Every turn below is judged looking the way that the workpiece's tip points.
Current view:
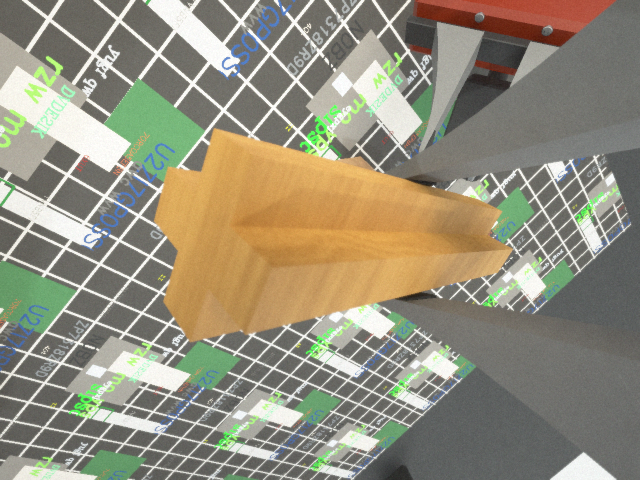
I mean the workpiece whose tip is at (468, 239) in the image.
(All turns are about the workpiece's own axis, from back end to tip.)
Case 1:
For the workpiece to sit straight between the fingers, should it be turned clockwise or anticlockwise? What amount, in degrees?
31 degrees anticlockwise
